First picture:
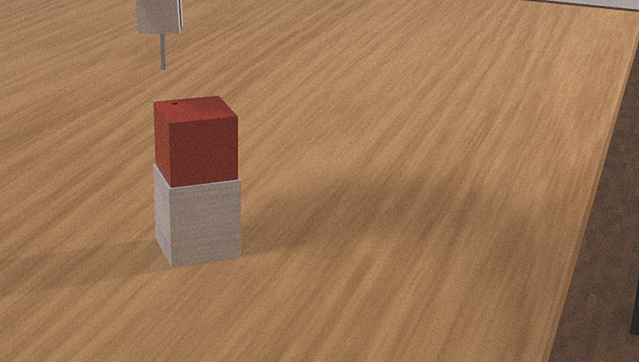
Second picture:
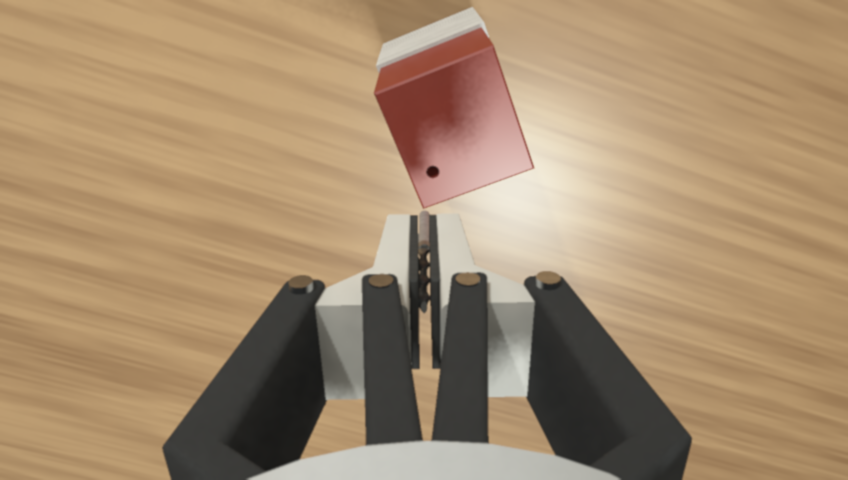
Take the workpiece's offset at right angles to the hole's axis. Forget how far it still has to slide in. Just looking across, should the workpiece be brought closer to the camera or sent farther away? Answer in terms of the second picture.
closer

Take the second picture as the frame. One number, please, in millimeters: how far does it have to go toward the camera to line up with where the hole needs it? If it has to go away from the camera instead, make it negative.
+5.7 mm

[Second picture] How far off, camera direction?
5.7 mm too far from the camera.

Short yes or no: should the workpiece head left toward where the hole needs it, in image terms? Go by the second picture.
No

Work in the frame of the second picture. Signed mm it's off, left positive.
2.9 mm
